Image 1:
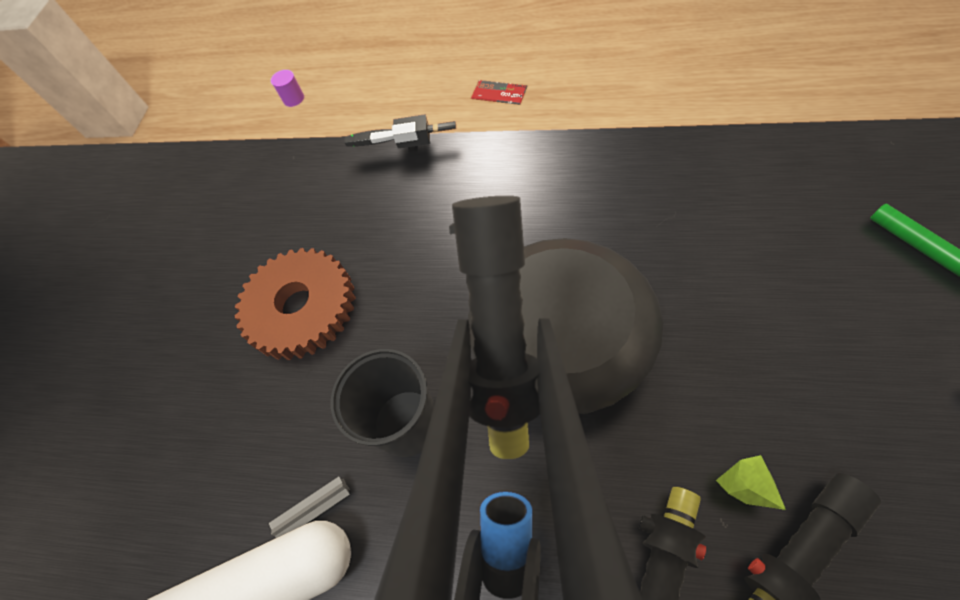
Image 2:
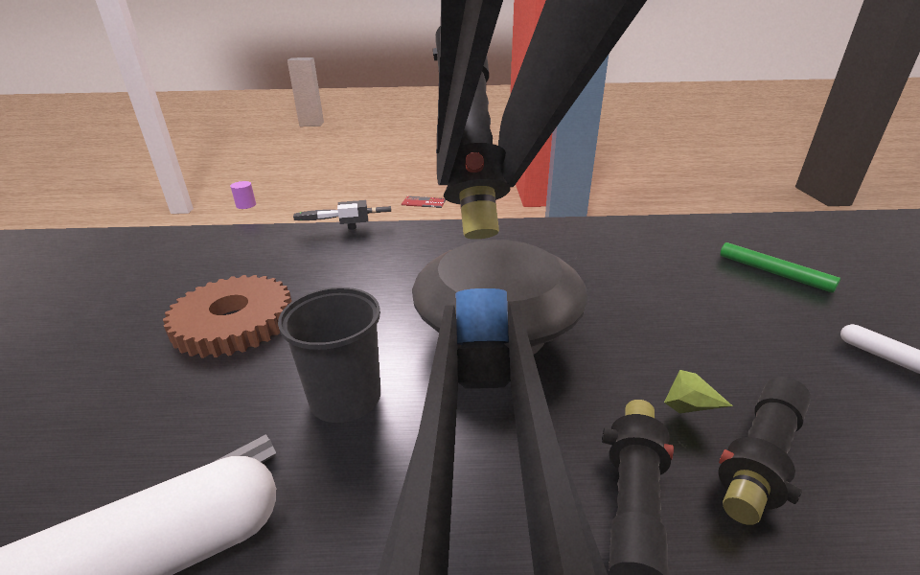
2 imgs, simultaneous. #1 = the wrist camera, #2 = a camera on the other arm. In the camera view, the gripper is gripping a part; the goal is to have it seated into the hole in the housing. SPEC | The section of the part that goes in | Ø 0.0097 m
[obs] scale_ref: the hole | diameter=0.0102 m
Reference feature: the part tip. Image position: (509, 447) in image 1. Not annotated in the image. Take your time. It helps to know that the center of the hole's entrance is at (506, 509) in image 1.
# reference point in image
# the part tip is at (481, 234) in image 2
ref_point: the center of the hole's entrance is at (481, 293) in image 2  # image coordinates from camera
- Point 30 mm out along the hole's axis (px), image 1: (504, 406)
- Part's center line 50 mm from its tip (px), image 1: (490, 252)
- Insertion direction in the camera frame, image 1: [0.03, 0.94, 0.33]
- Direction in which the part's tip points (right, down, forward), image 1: [0.10, 0.94, 0.32]
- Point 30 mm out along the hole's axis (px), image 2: (477, 184)
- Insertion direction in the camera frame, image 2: [0.02, 0.98, -0.19]
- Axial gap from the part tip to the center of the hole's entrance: 16.7 mm
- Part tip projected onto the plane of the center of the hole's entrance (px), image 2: (483, 295)
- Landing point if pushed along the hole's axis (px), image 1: (510, 502)
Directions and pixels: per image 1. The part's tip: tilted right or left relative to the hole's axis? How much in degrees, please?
Right, 4°
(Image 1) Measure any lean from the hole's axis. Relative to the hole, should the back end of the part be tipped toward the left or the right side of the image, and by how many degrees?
Toward the right side, 4 degrees
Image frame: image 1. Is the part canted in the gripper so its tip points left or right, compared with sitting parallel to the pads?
Right
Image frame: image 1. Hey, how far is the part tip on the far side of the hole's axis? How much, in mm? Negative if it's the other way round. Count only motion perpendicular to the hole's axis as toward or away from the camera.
2.7
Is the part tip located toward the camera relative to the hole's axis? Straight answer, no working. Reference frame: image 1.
No
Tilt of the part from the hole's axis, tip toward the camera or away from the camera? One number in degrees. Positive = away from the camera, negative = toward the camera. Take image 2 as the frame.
1
